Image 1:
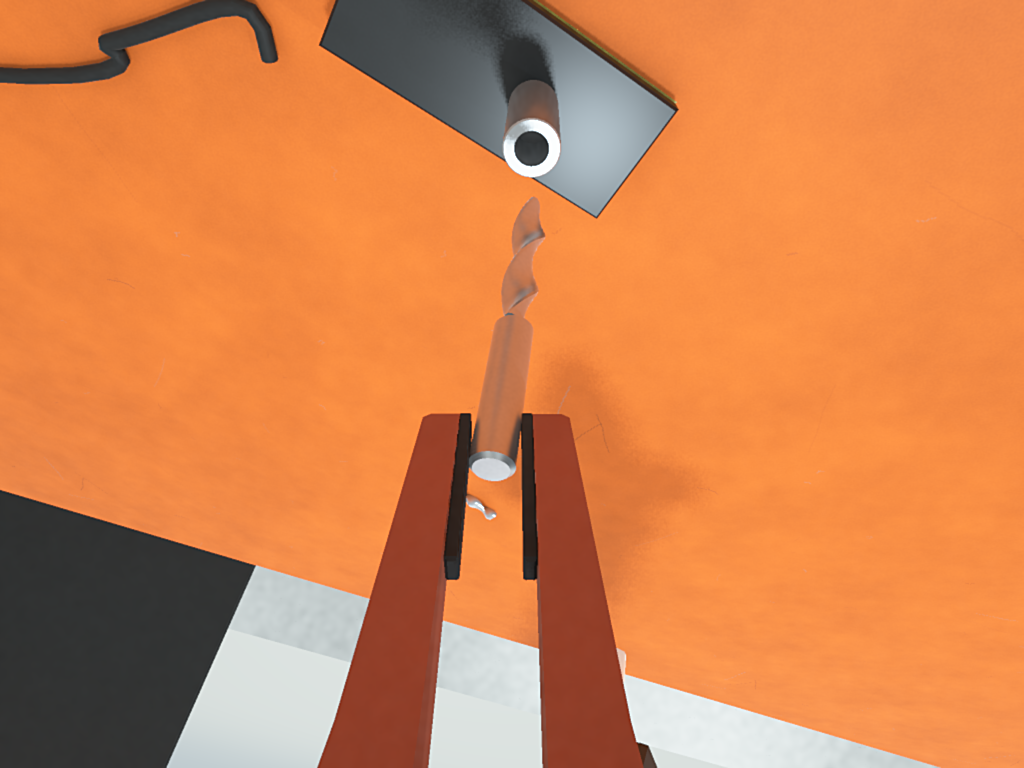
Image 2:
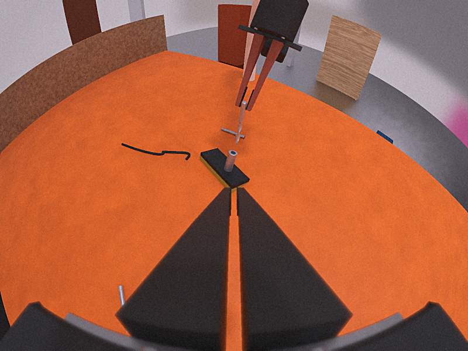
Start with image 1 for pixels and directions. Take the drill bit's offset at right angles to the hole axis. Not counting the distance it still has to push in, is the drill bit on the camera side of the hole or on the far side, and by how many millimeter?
On the far side, 6 mm.
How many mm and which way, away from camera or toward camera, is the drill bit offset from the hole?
6 mm away from the camera.
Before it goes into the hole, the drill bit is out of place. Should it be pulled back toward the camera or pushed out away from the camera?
Pulled back
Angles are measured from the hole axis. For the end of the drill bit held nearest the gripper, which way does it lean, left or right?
left
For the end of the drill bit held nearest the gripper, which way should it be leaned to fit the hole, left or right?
right
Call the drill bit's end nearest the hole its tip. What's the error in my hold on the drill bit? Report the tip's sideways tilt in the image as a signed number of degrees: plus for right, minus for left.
4°
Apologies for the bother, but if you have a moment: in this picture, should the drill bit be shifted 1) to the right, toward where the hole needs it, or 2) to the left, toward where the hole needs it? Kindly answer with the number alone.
2
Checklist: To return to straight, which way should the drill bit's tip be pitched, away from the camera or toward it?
The tip should be pitched 9° away from the camera.
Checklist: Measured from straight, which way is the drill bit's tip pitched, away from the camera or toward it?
The tip is pitched 9° toward the camera.
